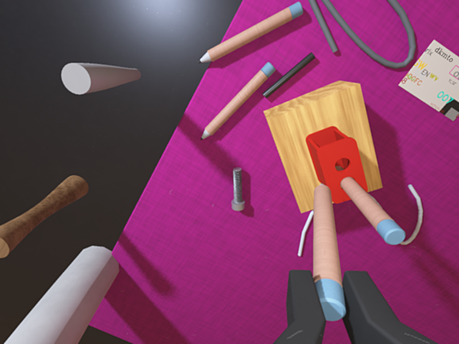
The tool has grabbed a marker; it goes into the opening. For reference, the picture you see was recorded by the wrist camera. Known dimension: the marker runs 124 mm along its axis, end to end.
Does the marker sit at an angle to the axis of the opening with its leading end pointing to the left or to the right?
Right
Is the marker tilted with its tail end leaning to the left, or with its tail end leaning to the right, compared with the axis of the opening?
Left
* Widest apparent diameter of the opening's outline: 16 px
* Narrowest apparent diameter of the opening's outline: 14 px
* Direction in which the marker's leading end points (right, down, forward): [0.30, -0.38, 0.88]
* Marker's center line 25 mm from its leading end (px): [322, 197]
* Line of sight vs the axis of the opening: 29°
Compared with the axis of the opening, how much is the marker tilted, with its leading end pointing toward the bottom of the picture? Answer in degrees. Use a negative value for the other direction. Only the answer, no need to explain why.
-1
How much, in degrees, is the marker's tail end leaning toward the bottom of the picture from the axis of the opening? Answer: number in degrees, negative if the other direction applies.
1
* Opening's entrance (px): [342, 165]
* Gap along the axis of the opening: 20.7 mm
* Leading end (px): [321, 183]
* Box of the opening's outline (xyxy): [334, 157, 350, 172]
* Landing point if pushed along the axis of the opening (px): [315, 174]
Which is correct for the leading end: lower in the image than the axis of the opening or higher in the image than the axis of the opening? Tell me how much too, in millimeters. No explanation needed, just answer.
Lower, 9.5 mm
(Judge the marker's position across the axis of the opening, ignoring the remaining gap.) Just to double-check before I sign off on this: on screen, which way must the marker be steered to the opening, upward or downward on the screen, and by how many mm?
Upward, 9.5 mm
